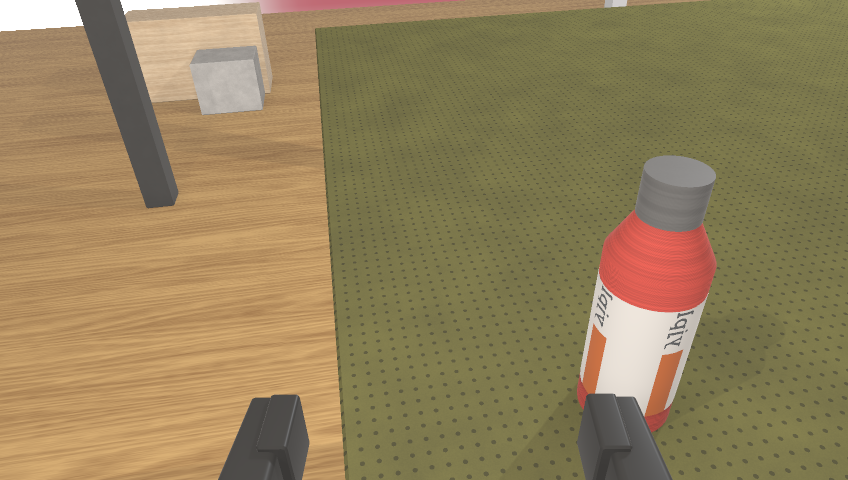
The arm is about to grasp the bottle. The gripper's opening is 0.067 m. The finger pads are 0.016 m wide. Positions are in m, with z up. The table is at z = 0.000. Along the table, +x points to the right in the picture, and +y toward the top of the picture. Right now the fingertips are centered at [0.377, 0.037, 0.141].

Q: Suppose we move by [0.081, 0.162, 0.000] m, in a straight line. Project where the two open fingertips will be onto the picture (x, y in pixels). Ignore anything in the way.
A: [533, 133] and [677, 131]

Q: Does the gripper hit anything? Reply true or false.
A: true

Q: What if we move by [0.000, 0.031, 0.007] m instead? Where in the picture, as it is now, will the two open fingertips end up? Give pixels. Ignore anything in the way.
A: [319, 311] and [559, 309]

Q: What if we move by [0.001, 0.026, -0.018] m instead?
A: [331, 386] and [557, 385]

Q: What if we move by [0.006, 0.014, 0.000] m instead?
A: [338, 376] and [594, 375]

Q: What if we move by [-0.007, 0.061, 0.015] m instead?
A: [310, 230] and [522, 228]
